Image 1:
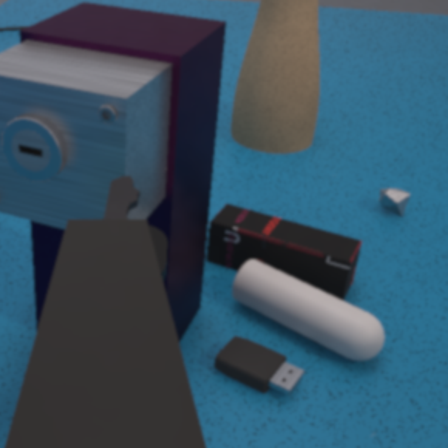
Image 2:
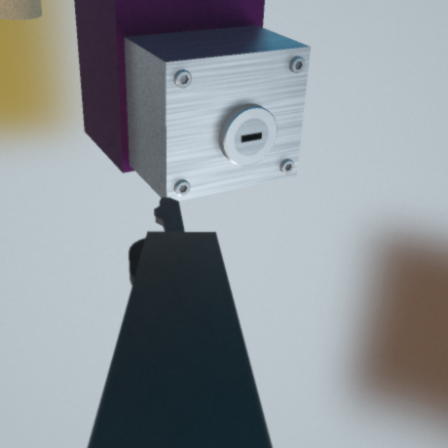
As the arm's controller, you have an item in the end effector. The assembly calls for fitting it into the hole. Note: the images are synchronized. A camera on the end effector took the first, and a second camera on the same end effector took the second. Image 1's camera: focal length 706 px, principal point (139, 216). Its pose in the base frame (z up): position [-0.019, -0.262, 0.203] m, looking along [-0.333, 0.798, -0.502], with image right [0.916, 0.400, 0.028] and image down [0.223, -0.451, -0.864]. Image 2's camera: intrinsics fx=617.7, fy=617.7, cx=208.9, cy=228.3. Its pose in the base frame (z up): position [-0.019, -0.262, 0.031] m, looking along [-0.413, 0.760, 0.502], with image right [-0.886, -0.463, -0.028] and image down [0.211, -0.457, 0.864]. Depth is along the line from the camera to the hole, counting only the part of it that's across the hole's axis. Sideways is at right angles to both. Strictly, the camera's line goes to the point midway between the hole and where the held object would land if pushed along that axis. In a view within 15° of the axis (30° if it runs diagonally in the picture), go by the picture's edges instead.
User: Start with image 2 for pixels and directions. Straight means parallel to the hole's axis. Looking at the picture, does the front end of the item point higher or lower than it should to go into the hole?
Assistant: higher
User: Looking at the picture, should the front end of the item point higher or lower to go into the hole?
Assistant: lower
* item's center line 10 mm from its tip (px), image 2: (167, 215)
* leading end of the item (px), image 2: (165, 200)
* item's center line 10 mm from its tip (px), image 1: (123, 198)
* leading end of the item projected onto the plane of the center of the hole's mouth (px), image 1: (152, 154)
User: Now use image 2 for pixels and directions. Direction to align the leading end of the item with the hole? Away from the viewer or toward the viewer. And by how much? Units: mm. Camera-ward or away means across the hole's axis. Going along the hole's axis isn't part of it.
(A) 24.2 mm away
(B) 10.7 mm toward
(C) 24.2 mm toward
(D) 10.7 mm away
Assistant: A
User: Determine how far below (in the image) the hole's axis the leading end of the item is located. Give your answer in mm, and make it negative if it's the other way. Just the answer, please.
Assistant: +33.2
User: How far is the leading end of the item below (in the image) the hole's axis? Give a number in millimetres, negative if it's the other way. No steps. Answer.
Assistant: +33.2
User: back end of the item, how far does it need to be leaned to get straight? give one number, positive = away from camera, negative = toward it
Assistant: +15°
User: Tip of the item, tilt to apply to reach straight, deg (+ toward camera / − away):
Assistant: 15°
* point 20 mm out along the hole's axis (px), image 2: (283, 158)
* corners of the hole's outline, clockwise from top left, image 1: (18, 144), (42, 149), (42, 157), (19, 152)
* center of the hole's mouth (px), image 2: (251, 137)
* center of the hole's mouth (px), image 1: (30, 150)
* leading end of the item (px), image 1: (126, 179)
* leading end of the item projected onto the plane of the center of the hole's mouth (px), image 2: (143, 177)
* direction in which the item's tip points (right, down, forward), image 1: [0.06, -0.51, 0.86]
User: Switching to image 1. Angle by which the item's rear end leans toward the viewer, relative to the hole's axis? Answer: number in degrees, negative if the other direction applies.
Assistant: +14
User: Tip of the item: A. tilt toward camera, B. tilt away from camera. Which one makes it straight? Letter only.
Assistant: A
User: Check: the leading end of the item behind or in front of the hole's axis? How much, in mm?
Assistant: 33.6 mm in front
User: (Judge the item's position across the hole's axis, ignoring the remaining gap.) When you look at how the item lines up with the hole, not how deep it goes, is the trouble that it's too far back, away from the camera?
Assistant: No
